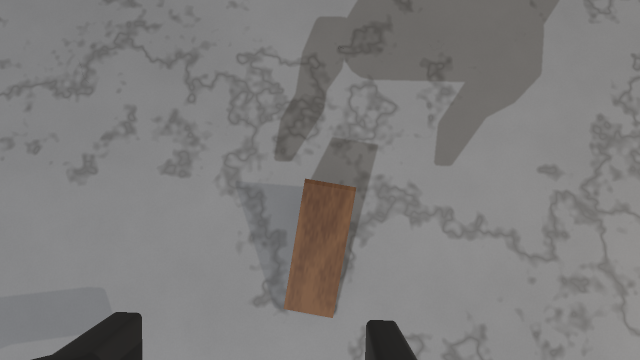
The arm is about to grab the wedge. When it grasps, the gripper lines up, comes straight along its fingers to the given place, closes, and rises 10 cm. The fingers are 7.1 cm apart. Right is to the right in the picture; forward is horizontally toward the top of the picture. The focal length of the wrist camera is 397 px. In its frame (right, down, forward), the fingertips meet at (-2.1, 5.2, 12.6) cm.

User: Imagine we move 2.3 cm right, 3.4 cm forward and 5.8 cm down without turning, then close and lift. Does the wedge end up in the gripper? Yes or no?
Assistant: No

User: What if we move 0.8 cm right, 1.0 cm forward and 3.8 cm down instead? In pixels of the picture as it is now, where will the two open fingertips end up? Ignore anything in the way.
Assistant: (202, 296) and (373, 301)
